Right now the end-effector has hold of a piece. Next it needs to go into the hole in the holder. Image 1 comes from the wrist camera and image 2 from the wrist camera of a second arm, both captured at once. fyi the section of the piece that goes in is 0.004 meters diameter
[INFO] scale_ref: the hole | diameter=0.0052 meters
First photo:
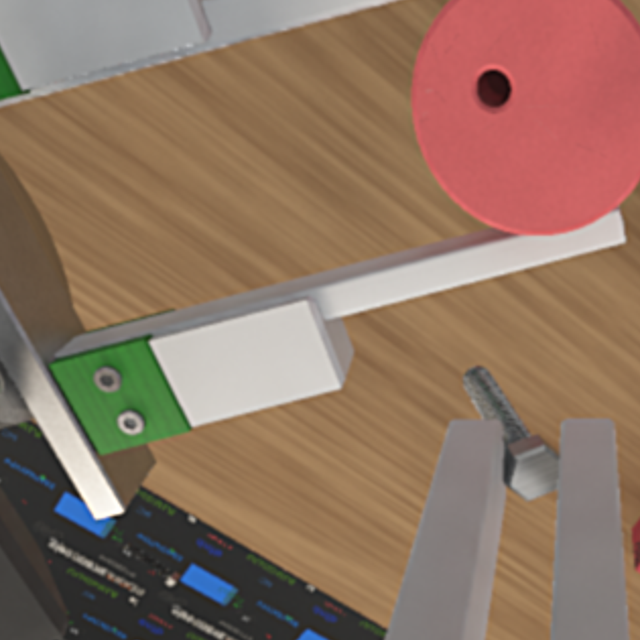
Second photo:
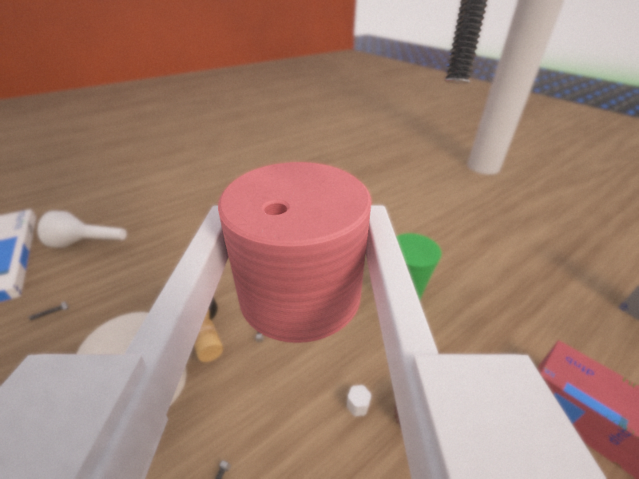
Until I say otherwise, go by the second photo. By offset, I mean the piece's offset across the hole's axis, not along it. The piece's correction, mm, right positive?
-31.9 mm

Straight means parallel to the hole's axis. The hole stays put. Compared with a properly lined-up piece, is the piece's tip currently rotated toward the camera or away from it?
The tip is rotated 20° toward the camera.

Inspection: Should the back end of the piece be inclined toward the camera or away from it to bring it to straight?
The back end should be inclined 20° toward the camera.

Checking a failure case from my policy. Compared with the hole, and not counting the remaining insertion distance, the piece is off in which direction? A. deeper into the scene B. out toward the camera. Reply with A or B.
B

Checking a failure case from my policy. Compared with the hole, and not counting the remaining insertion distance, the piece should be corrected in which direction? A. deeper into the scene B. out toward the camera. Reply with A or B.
A

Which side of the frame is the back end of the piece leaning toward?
Right

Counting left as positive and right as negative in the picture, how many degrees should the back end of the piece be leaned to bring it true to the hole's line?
4°
